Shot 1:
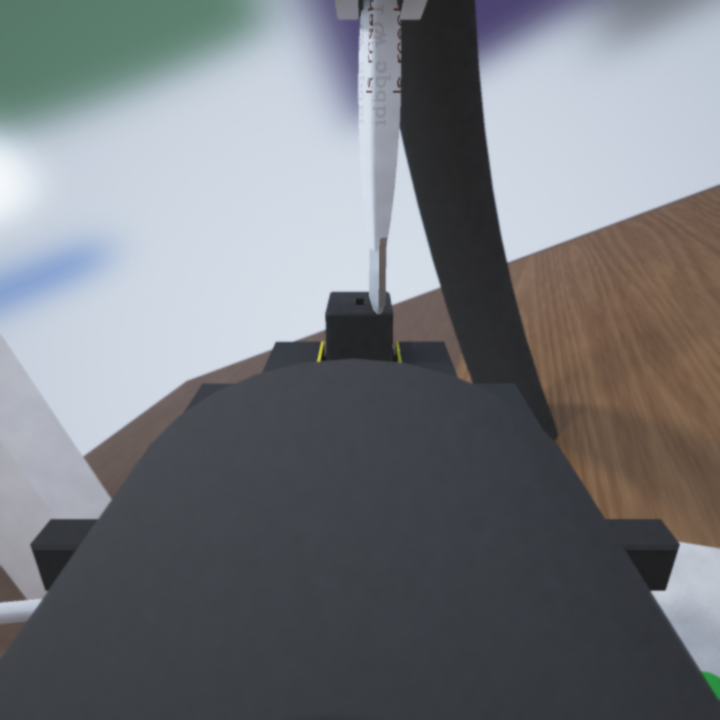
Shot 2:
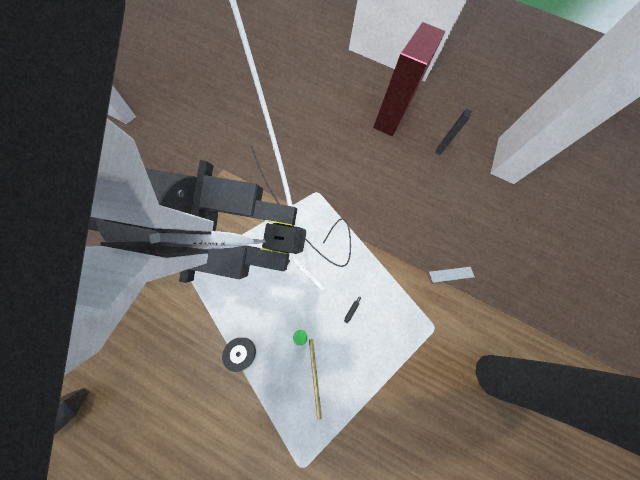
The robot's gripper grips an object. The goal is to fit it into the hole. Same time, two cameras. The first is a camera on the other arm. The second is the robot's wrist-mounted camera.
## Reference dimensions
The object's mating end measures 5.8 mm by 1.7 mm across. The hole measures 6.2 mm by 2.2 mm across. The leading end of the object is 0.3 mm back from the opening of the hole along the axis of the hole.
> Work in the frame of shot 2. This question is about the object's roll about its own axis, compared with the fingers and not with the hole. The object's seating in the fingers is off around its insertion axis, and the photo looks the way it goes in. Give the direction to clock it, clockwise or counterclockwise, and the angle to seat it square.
clockwise, 21.4°

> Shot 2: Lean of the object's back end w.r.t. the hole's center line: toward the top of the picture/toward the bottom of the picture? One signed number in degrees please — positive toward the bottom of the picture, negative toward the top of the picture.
-1.1

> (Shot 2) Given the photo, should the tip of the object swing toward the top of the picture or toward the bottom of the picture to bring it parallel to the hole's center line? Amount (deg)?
up, 1.1 deg

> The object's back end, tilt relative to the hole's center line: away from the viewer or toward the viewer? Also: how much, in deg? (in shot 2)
away, 5.9 deg

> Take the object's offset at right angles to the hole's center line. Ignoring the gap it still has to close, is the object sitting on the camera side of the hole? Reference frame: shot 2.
No

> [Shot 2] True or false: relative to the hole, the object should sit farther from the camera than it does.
False

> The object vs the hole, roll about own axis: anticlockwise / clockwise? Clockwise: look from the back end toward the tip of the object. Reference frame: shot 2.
anticlockwise

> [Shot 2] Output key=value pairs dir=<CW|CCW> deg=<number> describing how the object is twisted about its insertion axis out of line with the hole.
dir=CCW deg=21.4

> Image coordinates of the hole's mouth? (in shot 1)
[359, 301]

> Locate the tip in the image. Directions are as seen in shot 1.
[377, 311]

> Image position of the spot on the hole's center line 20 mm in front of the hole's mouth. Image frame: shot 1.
[359, 221]

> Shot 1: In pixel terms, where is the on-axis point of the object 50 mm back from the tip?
[379, 70]

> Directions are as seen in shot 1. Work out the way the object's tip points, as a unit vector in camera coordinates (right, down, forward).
[0.00, 0.88, 0.47]

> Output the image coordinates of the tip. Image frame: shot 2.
[263, 241]

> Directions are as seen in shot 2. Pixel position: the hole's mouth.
[279, 238]

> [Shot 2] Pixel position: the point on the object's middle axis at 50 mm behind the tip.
[210, 240]

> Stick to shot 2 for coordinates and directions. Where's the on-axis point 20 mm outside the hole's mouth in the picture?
[269, 237]

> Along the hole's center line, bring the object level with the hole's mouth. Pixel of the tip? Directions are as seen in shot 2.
[263, 241]

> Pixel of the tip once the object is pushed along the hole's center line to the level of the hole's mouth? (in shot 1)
[377, 313]
